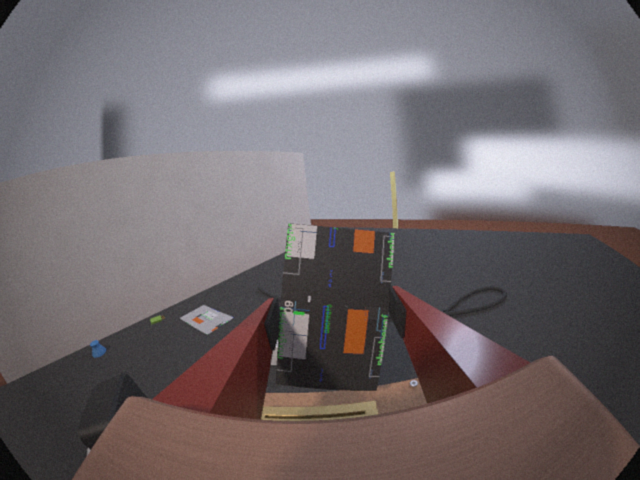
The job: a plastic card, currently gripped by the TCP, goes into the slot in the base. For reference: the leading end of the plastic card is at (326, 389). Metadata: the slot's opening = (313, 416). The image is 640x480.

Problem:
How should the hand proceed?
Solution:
Swing the plastic card's tail end 13.6° left and 19.2° closer to the camera, pivoting on its tip. Move the plastic card 9 mm left and 8 mm closer to the camera. Then guide it straight in.
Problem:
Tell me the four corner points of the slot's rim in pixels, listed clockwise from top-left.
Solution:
(265, 414), (364, 410), (365, 413), (264, 417)
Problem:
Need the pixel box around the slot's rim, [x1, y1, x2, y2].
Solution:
[264, 410, 365, 417]
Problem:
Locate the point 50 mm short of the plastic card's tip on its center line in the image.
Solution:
(335, 300)
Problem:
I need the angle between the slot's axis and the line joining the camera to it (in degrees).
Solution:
33.8°
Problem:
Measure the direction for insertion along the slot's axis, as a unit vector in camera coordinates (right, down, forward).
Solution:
[0.10, 0.97, 0.22]
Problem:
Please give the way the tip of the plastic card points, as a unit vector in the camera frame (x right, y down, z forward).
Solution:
[-0.09, 0.99, -0.14]
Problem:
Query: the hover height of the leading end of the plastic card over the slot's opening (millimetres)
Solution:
14 mm
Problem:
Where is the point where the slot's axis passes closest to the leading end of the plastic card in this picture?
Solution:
(310, 403)
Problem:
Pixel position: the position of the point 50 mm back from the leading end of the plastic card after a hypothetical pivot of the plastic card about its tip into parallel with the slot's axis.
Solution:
(315, 313)
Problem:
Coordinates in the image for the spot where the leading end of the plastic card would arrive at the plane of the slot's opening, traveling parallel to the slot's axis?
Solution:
(328, 403)
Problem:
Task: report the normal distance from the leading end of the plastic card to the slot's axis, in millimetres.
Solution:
12 mm
